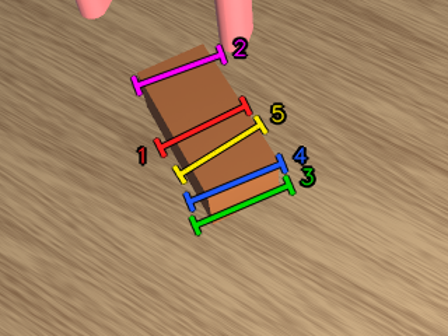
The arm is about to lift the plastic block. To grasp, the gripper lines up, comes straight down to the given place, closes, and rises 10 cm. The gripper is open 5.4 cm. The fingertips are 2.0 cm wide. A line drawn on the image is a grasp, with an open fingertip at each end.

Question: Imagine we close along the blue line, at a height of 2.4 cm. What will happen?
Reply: It's held firmly, and lifts cleanly.
